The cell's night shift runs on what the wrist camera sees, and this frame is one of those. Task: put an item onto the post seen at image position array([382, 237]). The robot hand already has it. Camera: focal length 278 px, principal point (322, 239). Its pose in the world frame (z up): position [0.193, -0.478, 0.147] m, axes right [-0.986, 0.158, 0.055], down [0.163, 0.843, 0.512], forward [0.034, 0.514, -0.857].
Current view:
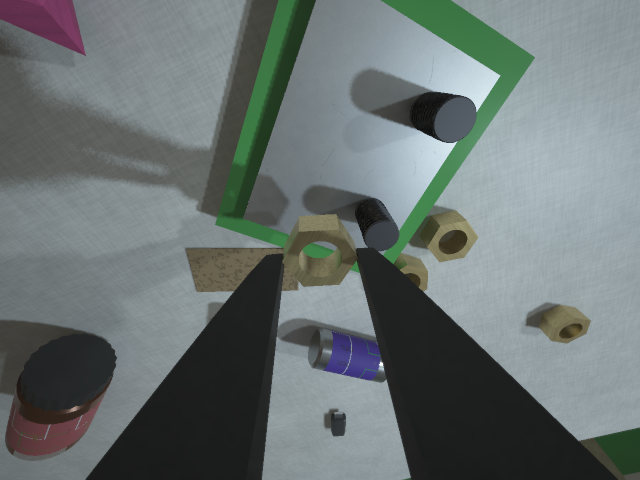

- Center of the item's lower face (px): (319, 242)
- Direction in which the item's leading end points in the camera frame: [-0.05, -0.50, 0.87]
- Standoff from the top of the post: 0.4 mm
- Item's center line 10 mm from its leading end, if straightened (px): (320, 255)

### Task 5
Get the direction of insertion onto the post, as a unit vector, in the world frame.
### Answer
[0.00, 0.00, -1.00]

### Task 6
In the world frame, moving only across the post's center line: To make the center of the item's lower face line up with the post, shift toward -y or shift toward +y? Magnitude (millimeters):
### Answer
2.9 mm +y

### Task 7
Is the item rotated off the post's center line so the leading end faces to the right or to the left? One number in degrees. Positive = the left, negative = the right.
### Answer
0

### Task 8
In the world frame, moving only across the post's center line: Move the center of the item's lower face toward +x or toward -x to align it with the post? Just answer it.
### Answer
-x
